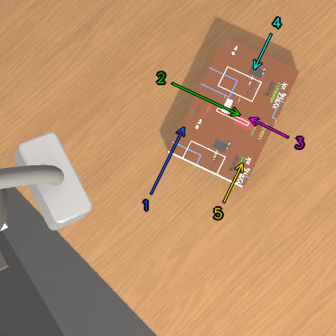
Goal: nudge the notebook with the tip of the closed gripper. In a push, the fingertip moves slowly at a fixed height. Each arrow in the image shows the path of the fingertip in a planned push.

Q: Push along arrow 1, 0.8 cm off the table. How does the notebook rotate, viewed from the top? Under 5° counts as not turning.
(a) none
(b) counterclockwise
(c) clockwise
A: c
